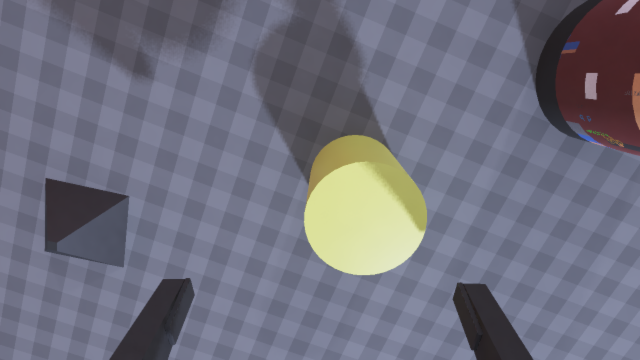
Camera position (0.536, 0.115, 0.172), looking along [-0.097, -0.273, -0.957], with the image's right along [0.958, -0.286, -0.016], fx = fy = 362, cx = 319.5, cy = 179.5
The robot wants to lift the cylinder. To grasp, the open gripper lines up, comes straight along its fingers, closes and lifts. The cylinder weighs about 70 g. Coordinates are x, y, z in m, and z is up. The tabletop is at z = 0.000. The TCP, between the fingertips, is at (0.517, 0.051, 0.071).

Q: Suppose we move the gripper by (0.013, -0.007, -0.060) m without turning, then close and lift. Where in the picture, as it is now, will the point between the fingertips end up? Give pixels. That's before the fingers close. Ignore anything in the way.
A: (355, 223)

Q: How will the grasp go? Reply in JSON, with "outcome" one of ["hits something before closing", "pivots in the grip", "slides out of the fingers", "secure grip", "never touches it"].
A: {"outcome": "slides out of the fingers"}

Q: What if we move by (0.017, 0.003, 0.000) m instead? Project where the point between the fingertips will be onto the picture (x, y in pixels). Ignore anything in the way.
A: (371, 267)

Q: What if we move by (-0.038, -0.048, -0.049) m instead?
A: (277, 330)

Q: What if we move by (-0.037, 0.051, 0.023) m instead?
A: (107, 198)

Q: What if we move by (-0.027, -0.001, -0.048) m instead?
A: (268, 243)

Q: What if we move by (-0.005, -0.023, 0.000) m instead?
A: (327, 347)

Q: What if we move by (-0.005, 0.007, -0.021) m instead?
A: (304, 242)
